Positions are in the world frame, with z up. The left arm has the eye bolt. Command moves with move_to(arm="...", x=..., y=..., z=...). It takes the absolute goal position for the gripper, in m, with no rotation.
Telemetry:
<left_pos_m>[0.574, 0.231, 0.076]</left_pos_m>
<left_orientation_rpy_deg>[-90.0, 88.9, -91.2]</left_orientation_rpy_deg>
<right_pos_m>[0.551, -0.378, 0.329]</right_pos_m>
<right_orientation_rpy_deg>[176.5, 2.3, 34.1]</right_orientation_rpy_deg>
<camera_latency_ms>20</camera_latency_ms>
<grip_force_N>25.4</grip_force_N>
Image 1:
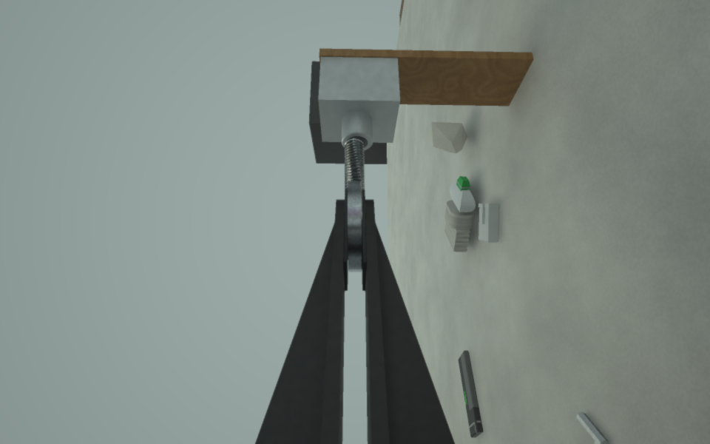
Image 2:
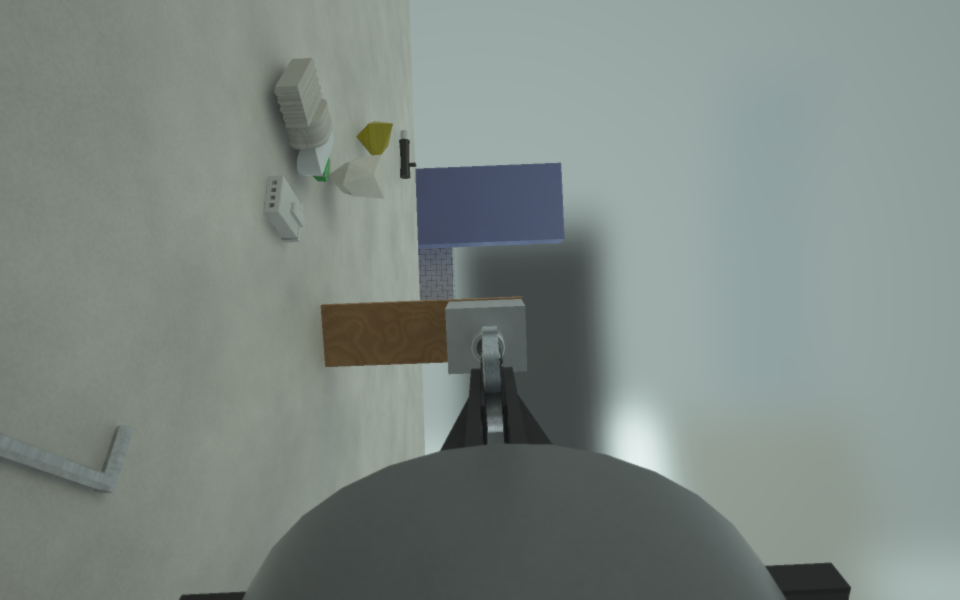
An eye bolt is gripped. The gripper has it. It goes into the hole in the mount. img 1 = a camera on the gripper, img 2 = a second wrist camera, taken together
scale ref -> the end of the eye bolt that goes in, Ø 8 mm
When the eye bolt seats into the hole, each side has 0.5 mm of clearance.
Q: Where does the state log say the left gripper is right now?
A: [0.574, 0.231, 0.076]
